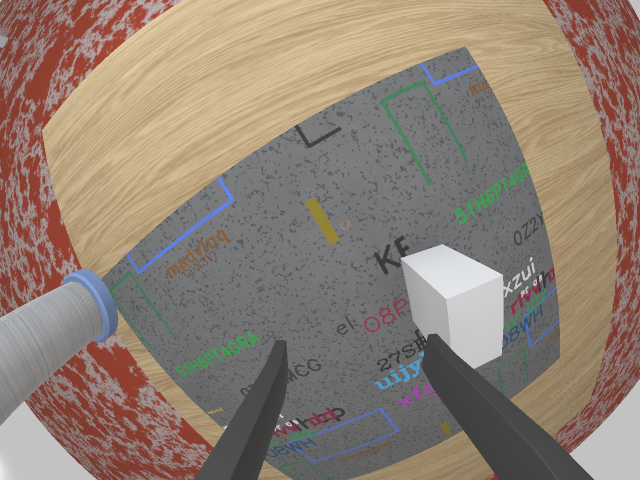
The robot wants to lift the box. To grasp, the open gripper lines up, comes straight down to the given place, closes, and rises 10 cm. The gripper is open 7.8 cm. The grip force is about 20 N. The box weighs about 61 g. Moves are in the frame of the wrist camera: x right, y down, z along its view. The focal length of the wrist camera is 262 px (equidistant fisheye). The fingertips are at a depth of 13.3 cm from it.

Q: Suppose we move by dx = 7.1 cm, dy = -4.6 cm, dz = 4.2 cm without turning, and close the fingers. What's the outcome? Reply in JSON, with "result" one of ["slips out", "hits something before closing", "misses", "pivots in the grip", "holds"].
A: {"result": "holds"}
